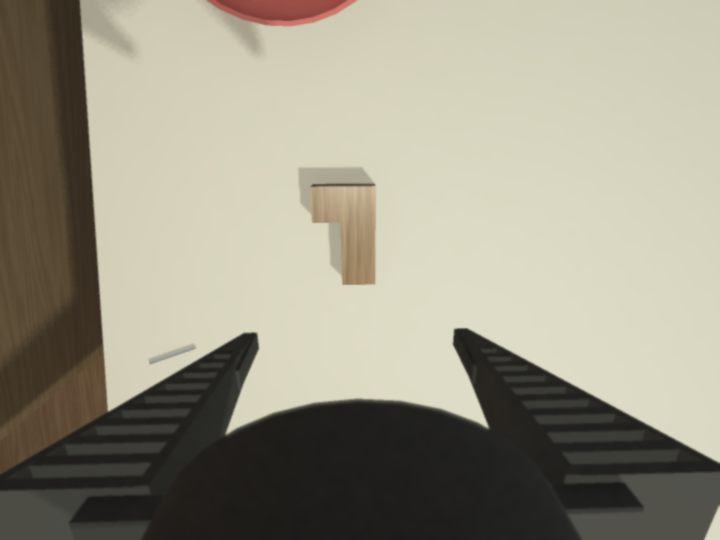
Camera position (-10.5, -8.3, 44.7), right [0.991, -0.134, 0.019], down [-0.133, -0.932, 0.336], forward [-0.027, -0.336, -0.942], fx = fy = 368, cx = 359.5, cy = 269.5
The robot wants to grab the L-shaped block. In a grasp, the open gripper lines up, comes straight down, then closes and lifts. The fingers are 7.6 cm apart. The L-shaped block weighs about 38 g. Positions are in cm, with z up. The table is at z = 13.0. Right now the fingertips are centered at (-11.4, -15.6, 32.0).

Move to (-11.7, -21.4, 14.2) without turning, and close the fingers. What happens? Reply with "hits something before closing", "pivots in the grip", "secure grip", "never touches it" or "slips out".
never touches it

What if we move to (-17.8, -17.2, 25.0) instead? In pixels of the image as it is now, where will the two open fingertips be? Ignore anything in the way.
(185, 315) and (314, 313)

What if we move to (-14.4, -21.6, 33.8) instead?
(208, 502) and (397, 497)

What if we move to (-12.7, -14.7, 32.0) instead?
(219, 322) and (418, 318)

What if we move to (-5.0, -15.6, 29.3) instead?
(410, 291) and (576, 288)

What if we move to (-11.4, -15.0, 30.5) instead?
(262, 309) and (442, 305)

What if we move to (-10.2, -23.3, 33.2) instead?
(319, 506) and (495, 501)

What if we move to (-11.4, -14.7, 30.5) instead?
(262, 302) and (442, 299)
